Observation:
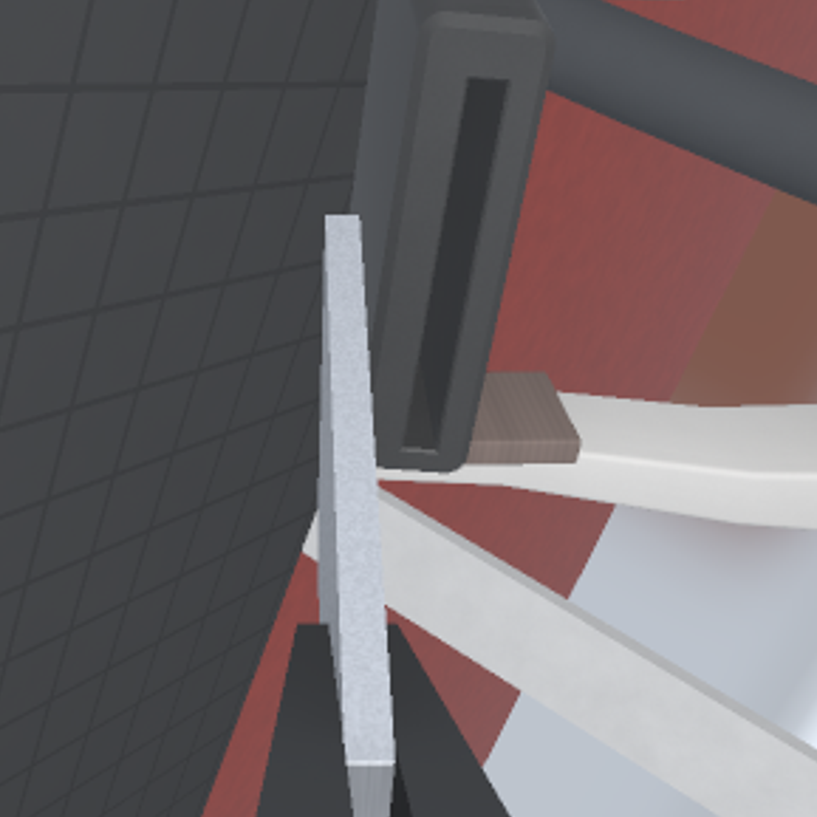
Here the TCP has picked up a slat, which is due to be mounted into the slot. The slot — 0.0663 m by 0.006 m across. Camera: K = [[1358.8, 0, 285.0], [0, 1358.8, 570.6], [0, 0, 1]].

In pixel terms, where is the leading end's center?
(336, 391)

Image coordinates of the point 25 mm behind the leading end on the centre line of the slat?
(340, 501)

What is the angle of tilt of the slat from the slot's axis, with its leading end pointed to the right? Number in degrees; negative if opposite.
2

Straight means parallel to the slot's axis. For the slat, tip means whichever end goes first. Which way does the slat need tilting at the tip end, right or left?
Left

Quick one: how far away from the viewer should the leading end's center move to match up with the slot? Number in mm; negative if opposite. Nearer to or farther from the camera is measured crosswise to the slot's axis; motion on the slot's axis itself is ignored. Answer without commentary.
-6.8

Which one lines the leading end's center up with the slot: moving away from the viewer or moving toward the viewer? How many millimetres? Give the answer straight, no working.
6.8 mm toward

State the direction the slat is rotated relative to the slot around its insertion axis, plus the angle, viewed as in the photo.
counterclockwise, 6°

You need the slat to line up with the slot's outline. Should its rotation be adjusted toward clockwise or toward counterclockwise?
It should be adjusted toward clockwise.

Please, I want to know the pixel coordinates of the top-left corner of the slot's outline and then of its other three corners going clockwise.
(469, 79), (508, 83), (435, 451), (403, 448)

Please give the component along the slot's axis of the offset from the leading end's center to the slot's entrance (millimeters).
17.2

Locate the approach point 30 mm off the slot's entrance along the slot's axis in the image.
(472, 374)

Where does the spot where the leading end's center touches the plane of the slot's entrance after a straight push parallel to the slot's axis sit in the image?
(332, 339)

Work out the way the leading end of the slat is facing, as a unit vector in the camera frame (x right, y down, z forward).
[0.00, -0.74, 0.68]

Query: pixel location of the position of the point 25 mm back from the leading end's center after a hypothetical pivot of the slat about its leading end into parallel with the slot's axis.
(342, 480)

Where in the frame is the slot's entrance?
(450, 282)

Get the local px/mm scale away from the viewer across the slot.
5.5

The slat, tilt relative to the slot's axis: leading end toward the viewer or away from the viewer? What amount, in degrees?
9° toward

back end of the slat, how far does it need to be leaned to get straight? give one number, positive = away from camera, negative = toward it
-9°

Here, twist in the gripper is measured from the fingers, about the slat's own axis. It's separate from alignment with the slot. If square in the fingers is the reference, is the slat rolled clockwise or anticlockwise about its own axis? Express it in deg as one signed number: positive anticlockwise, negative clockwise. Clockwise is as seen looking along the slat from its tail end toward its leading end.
0
